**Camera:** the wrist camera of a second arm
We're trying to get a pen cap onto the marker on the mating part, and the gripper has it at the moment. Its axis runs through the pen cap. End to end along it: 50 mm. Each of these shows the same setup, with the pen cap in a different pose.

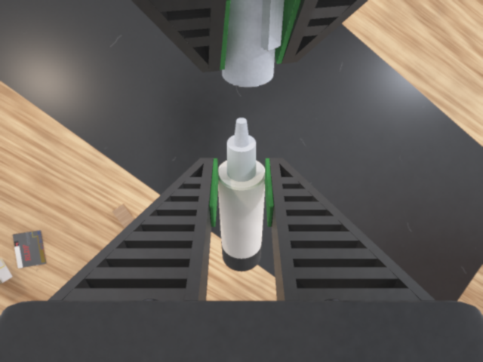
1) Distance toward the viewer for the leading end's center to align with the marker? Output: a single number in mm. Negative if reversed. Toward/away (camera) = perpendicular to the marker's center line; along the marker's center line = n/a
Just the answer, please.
-0.7
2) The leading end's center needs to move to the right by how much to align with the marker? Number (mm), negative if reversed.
-1.7
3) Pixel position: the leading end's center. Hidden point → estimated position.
[247, 74]
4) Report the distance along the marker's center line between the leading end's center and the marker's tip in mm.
15.5 mm

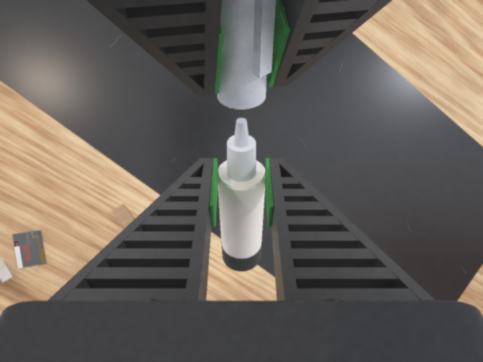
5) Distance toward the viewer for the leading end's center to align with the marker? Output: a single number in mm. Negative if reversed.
0.0
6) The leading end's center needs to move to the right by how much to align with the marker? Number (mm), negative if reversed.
0.0
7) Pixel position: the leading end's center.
[241, 96]
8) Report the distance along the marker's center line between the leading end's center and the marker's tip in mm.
8.3 mm

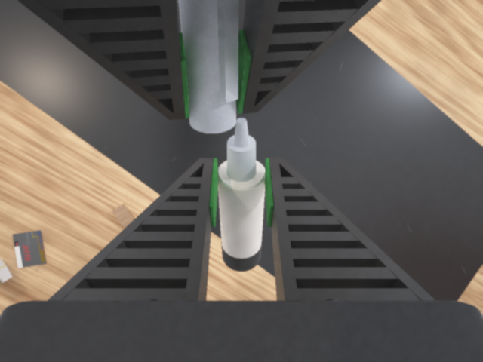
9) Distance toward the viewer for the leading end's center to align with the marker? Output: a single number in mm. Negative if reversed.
-1.5
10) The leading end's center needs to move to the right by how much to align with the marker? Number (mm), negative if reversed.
8.5
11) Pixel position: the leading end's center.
[213, 122]
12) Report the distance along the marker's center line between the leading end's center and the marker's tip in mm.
0.8 mm

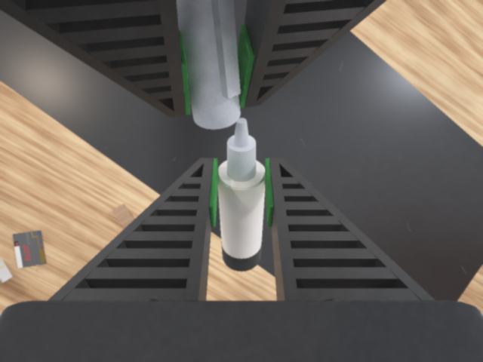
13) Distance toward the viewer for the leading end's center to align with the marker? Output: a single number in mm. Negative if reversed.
-1.3
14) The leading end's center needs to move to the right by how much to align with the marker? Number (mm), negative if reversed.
7.3
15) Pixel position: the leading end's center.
[217, 115]
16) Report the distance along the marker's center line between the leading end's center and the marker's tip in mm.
2.8 mm

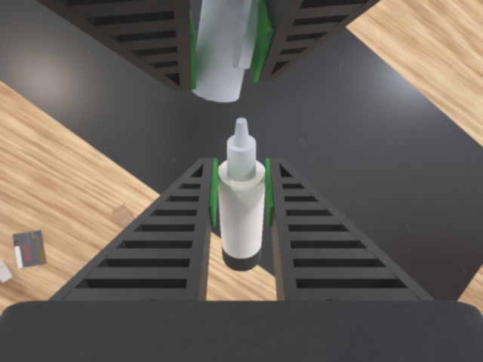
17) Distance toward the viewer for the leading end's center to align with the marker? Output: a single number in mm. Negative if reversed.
0.7
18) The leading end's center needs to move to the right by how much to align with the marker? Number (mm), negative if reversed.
7.6
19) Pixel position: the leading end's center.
[215, 92]
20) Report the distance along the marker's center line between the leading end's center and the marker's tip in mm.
9.3 mm

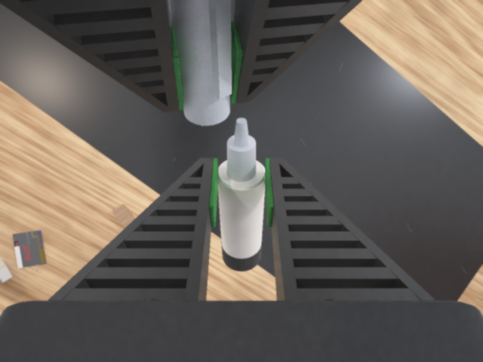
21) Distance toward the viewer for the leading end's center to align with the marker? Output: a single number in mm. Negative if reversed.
2.4
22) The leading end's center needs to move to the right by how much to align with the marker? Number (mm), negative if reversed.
10.3
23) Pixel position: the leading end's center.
[207, 111]
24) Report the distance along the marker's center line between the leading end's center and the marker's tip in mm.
2.2 mm

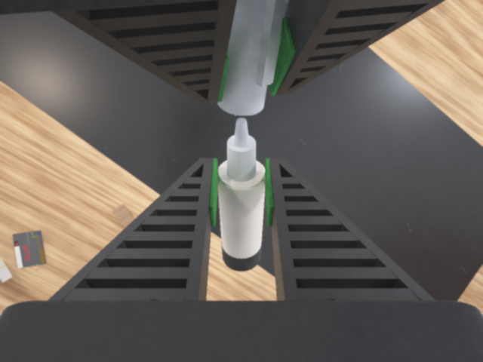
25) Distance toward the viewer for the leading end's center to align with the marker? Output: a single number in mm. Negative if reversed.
1.5
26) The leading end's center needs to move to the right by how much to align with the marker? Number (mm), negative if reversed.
0.3
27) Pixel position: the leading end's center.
[240, 103]
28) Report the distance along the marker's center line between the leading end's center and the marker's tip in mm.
5.0 mm

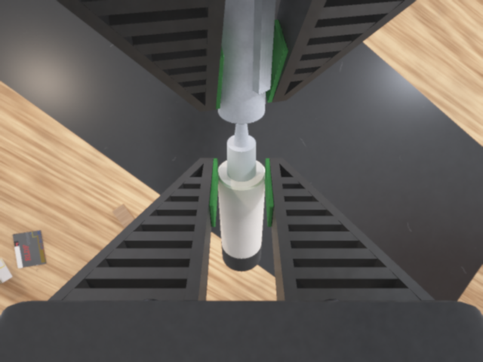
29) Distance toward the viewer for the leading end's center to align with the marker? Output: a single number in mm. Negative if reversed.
0.1
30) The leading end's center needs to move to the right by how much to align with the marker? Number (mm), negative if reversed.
0.0
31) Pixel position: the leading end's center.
[241, 111]
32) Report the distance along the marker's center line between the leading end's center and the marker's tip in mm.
3.4 mm
